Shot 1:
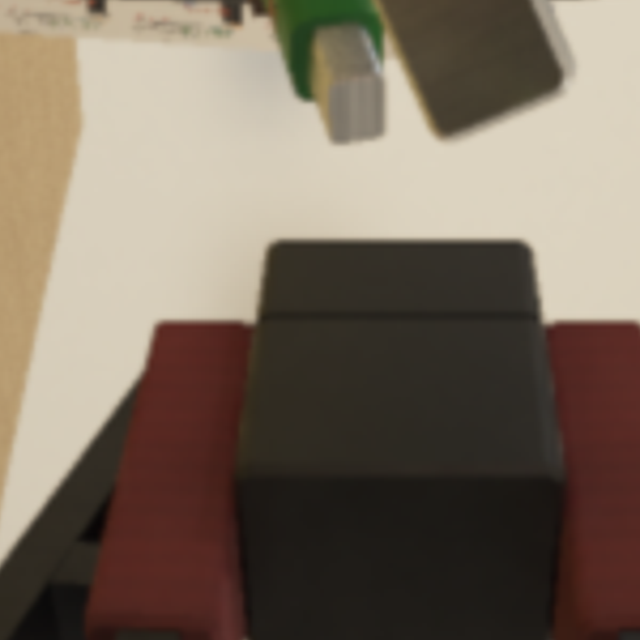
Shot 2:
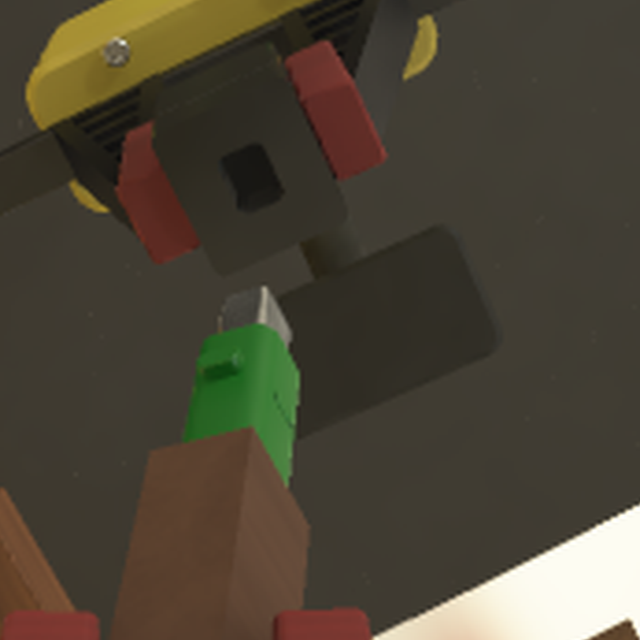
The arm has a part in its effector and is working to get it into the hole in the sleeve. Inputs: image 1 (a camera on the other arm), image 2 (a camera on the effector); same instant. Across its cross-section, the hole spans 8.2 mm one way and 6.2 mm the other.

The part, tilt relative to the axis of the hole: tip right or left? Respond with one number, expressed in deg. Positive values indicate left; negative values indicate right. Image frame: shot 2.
-10.6
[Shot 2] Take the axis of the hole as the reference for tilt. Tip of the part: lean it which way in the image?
Left
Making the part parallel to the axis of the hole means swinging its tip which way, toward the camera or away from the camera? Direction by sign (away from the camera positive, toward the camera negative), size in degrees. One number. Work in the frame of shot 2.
+15.2
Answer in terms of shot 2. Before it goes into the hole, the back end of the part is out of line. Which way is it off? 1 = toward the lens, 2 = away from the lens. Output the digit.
2
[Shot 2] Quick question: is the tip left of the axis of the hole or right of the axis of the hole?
left
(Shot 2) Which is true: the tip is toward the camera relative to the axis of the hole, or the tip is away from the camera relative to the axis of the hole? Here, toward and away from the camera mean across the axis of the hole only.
away
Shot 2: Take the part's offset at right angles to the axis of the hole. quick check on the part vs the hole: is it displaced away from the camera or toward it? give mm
away from the camera, 6.9 mm
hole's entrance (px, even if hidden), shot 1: (399, 360)
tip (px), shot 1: (357, 111)
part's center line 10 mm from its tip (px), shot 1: (332, 44)
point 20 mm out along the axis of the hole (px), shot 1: (399, 216)
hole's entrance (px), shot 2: (251, 179)
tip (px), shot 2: (257, 315)
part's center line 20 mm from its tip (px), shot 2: (238, 447)
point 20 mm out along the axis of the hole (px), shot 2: (260, 230)
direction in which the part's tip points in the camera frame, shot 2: [0.12, -0.63, 0.77]
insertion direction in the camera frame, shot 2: [-0.02, -0.39, 0.92]
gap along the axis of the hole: 0.0271 m
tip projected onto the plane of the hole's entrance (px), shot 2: (246, 233)
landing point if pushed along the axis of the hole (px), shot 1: (348, 289)
